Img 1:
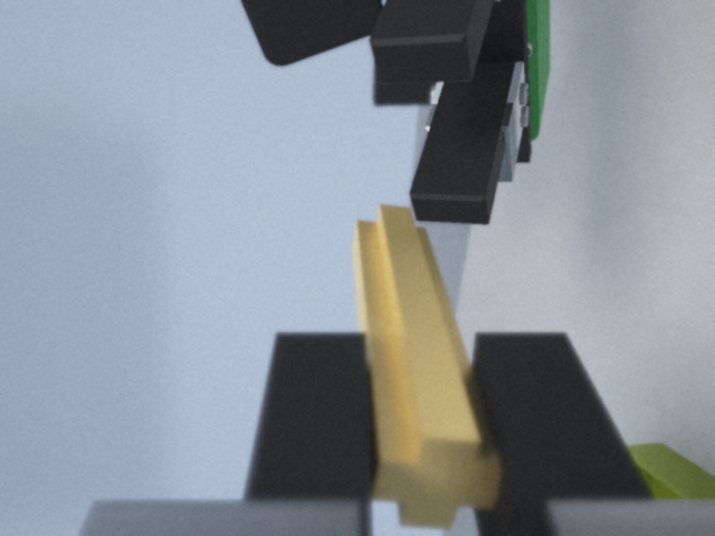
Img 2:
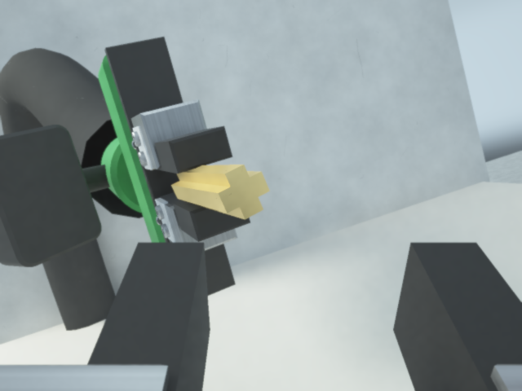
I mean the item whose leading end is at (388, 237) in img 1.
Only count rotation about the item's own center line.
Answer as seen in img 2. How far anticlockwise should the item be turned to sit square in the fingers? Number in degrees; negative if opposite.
-8

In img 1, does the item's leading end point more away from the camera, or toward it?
away

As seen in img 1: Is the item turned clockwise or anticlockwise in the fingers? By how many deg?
8° clockwise

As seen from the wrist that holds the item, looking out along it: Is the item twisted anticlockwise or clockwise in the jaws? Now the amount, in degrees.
8° clockwise
